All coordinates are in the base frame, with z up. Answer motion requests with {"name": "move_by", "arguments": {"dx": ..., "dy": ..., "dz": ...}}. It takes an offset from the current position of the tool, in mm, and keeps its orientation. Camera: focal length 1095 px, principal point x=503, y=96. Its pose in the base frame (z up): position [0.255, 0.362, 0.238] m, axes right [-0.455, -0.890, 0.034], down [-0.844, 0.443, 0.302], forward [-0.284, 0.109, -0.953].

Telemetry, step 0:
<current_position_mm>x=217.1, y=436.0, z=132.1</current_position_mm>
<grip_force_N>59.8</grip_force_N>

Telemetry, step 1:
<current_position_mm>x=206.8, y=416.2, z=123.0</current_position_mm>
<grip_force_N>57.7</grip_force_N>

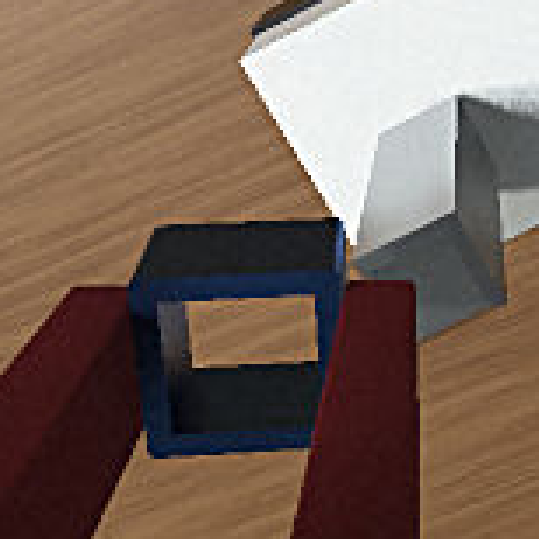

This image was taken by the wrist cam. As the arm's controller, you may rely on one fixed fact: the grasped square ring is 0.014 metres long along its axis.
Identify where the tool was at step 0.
x=217.1, y=436.0, z=132.1
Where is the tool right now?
x=206.8, y=416.2, z=123.0
